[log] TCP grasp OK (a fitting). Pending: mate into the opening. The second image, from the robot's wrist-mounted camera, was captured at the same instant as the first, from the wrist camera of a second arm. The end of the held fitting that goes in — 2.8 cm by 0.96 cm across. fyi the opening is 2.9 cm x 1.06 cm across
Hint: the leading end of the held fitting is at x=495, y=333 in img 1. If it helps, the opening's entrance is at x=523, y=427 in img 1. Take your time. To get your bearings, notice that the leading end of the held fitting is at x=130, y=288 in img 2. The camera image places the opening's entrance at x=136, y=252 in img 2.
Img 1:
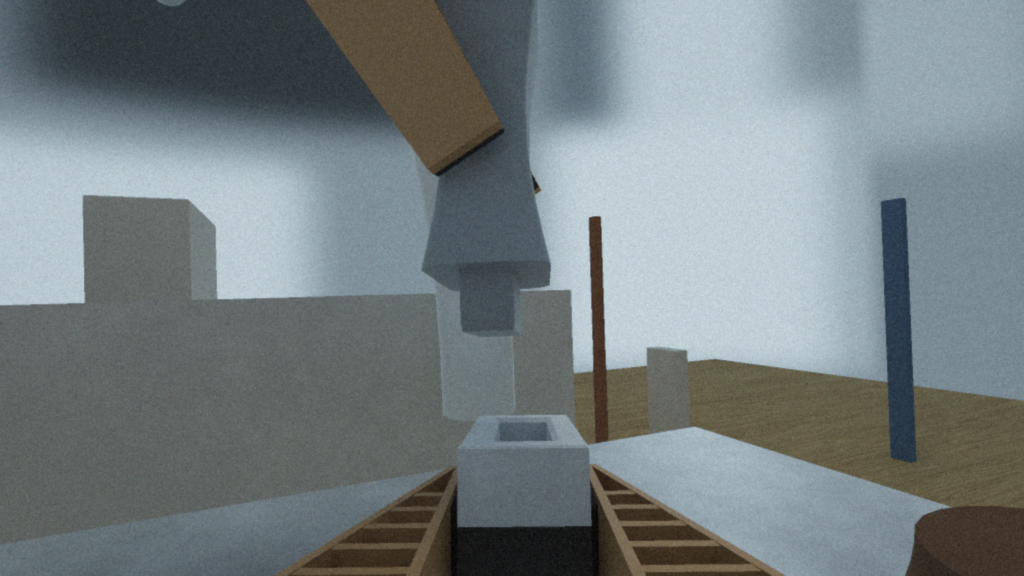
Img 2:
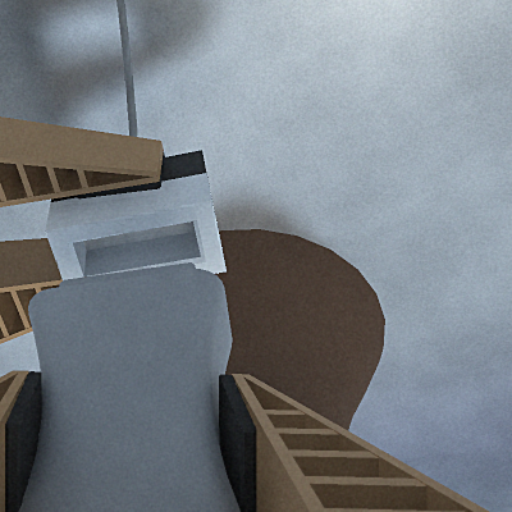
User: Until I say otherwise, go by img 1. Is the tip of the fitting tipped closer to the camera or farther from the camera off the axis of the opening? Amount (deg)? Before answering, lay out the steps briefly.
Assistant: If it were straight, the fitting would be seen about 92° from end-on
It's seen about 93° from end-on
Its back end leans 93 - 92 = 1° farther from the camera, so its tip points closer to the camera
So: 1 degree closer
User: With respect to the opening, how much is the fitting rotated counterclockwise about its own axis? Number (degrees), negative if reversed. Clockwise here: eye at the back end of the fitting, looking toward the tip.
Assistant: -3
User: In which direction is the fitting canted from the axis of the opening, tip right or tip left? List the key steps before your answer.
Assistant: Tip at x=495, y=333
50 mm back along its center line: x=487, y=101
If it were straight, that would be at x=493, y=100
The difference has a component of 6.5 px left
At about 4.65 px/mm, that's 6.5 / 4.65 = 1.4 mm
Its back end leans asin(1.4 / 50) = 2° that way, so its tip points right
So: Right
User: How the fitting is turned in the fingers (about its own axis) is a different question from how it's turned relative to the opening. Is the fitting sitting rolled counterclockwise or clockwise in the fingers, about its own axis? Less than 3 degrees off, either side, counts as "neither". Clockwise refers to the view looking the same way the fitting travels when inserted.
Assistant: Counterclockwise
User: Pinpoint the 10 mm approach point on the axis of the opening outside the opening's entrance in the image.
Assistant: x=522, y=376
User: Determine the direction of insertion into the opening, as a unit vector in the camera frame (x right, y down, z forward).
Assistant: [0.01, 0.99, -0.12]
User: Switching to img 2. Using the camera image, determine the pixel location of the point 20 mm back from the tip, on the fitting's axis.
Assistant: x=130, y=360
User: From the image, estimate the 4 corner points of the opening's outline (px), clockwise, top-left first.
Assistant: x=72, y=245, x=193, y=223, x=201, y=259, x=83, y=279
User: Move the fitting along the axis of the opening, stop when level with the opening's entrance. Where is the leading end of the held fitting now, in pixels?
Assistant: x=130, y=234
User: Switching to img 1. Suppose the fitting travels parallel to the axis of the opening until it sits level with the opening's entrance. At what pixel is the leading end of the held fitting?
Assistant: x=496, y=428
